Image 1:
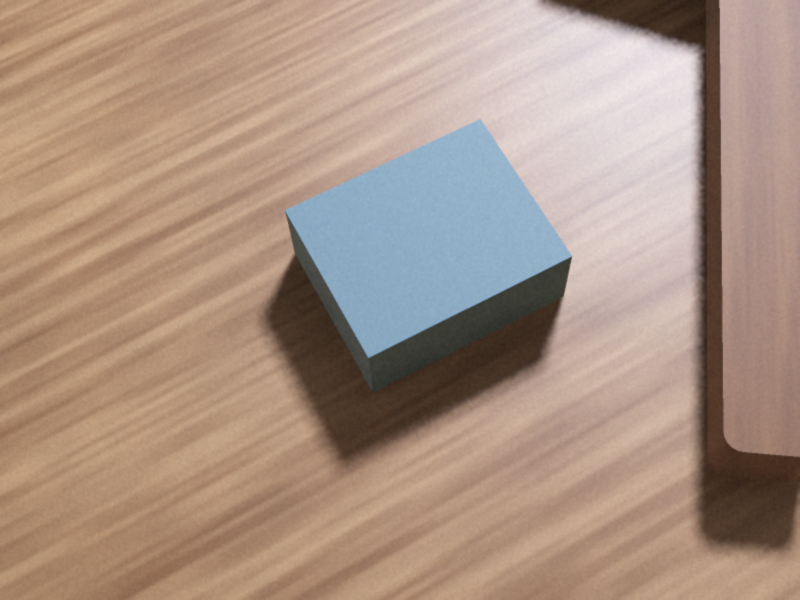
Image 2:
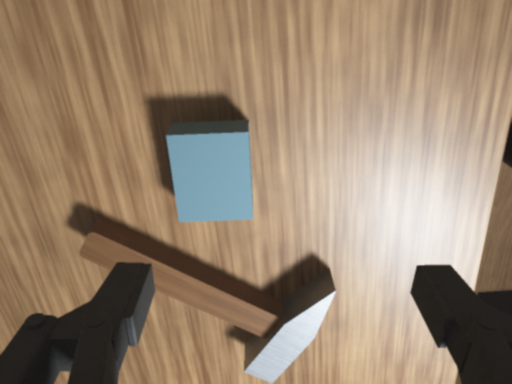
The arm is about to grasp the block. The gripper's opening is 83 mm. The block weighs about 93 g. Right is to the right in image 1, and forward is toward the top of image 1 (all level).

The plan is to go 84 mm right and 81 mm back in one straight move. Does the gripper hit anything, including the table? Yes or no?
No
